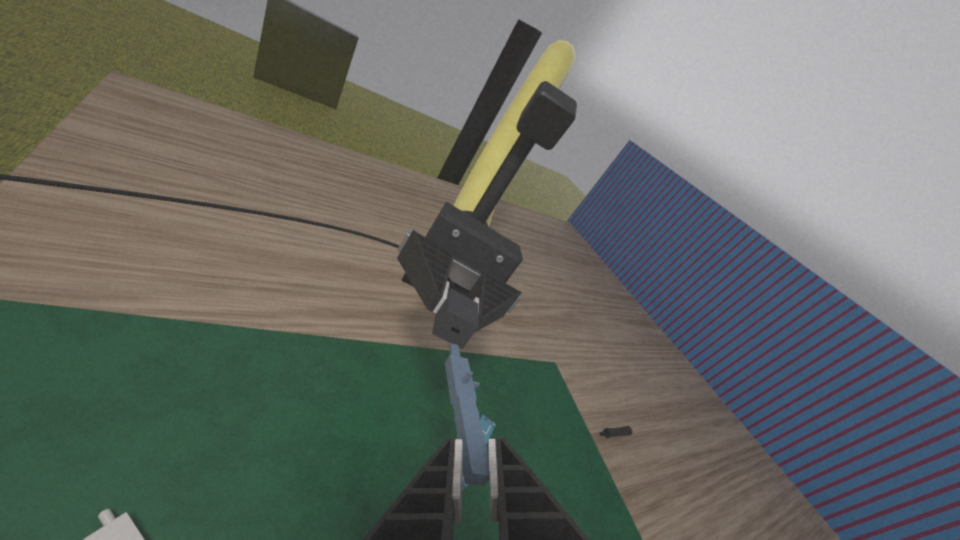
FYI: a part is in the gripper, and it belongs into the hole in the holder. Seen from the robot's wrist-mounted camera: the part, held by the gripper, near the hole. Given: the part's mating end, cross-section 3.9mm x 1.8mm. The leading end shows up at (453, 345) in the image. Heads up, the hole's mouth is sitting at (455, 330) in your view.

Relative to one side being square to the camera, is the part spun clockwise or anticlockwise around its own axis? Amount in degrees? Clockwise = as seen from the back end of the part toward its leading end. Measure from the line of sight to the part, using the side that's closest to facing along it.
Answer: Hard to tell from this view: somewhere between 44° clockwise and 8° clockwise. A closer look or another angle would help.
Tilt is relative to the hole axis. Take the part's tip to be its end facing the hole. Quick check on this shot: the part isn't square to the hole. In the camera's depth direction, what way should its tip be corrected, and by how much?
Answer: Away from the camera, 3°
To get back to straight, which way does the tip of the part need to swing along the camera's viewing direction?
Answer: Away from the camera
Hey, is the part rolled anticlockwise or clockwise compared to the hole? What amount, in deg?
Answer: Hard to tell from this view: probably between 26° clockwise and 11° anticlockwise. A closer look or another angle would help.
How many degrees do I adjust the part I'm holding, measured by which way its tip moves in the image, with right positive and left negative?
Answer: 10°
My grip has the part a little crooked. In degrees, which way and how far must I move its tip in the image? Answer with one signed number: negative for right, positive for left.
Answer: -10°
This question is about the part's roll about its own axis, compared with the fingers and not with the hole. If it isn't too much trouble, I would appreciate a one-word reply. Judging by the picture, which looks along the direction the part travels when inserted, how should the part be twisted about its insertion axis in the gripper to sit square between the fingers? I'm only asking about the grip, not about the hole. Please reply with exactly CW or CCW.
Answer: CCW
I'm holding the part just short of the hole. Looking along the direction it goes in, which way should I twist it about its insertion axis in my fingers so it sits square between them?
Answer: Counterclockwise
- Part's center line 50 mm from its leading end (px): (471, 439)
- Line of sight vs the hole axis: 34°
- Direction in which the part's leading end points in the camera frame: [-0.17, -0.47, 0.87]
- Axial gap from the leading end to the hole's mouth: 12.8 mm
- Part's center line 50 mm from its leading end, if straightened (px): (445, 434)
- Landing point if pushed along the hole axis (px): (454, 329)
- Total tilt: 11°
